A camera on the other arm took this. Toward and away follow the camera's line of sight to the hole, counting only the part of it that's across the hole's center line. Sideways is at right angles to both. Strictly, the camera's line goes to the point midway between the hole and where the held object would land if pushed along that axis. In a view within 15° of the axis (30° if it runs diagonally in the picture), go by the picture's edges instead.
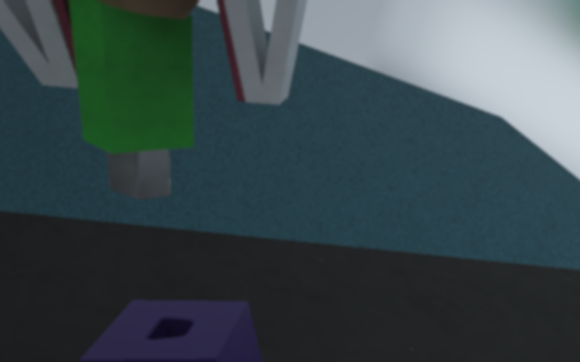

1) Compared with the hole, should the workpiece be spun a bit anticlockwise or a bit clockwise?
anticlockwise

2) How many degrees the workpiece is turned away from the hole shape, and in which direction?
30.6° clockwise

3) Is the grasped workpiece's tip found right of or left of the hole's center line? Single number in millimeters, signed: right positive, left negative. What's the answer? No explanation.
1.3

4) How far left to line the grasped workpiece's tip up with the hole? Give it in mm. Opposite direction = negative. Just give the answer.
1.3

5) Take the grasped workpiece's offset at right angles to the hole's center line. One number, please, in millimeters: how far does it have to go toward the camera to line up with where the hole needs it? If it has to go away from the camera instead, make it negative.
-1.0 mm

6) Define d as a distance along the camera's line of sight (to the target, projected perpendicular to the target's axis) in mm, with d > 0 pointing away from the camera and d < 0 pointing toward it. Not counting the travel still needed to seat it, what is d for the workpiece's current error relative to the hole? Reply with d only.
-1.0
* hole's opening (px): (171, 327)
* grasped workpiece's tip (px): (144, 192)
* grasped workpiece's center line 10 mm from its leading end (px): (138, 95)
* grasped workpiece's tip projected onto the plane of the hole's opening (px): (185, 329)
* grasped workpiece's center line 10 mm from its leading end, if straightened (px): (113, 90)
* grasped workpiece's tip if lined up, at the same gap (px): (128, 189)
